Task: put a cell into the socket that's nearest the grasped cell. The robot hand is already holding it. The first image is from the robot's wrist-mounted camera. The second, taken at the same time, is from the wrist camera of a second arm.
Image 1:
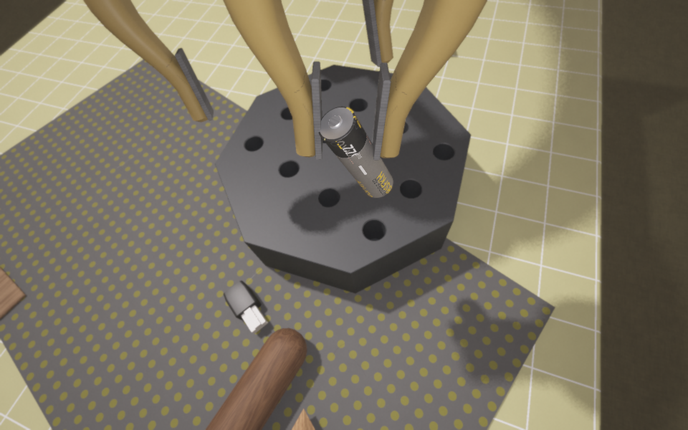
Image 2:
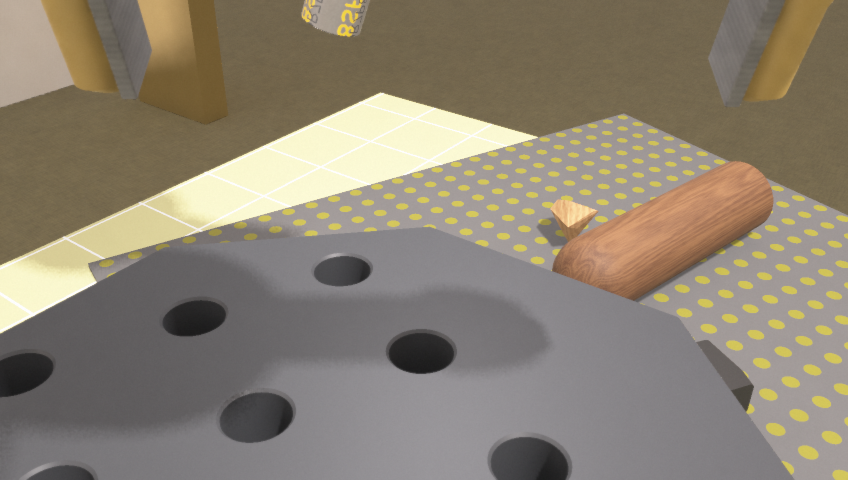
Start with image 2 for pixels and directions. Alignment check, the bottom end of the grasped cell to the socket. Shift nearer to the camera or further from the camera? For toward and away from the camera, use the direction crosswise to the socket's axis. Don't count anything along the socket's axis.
nearer
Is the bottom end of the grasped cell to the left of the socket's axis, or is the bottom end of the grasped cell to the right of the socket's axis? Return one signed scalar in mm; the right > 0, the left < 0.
0.5
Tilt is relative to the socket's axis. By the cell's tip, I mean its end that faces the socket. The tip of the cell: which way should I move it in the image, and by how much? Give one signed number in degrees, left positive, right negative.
-18°
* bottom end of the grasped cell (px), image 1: (378, 184)
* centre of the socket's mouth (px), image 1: (374, 229)
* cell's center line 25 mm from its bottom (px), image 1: (360, 158)
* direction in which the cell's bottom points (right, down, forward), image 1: [0.39, 0.35, 0.86]
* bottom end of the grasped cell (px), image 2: (330, 24)
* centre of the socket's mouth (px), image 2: (342, 269)
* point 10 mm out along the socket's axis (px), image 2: (340, 236)
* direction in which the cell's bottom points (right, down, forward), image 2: [-0.32, 0.81, 0.48]
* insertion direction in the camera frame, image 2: [0.00, 0.86, 0.52]
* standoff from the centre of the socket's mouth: 63.9 mm
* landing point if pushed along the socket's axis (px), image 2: (343, 254)
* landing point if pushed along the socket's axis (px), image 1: (378, 238)
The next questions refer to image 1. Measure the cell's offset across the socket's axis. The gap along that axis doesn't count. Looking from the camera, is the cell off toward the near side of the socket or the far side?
Near side
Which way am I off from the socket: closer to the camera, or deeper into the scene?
Closer to the camera.
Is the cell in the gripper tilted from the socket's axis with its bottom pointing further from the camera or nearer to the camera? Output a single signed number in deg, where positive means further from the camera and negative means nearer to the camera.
7
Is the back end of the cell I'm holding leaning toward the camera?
Yes.
